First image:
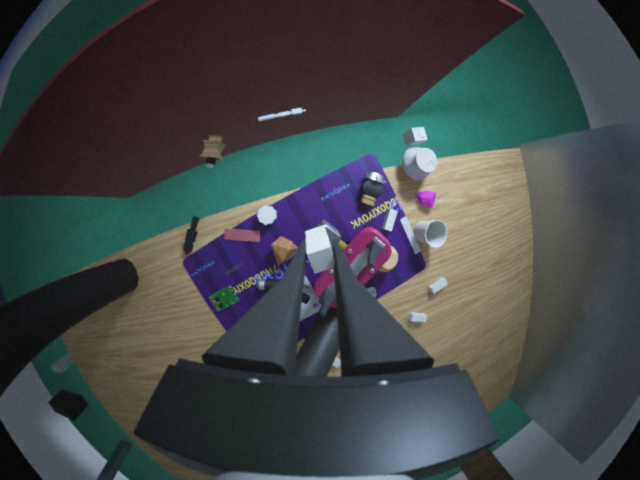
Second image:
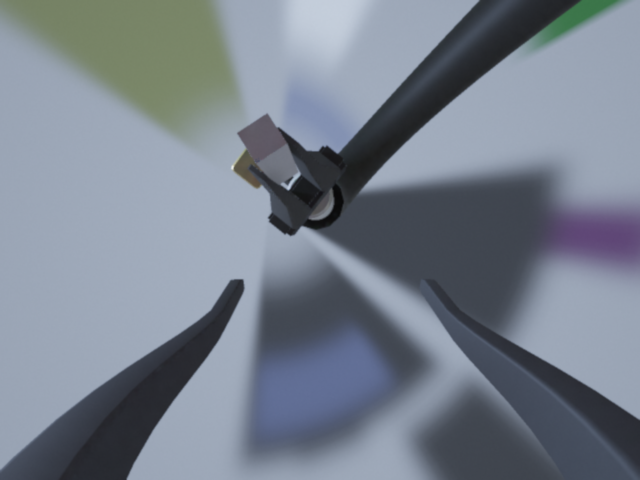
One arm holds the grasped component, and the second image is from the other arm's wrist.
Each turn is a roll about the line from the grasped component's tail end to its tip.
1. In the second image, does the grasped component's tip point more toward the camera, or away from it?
Toward
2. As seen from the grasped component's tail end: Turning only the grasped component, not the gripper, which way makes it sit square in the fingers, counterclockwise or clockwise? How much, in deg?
19° clockwise
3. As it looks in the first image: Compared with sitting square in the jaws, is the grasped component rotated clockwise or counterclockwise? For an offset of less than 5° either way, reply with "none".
Counterclockwise
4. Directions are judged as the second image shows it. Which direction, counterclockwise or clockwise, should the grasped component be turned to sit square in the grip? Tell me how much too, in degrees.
19° counterclockwise
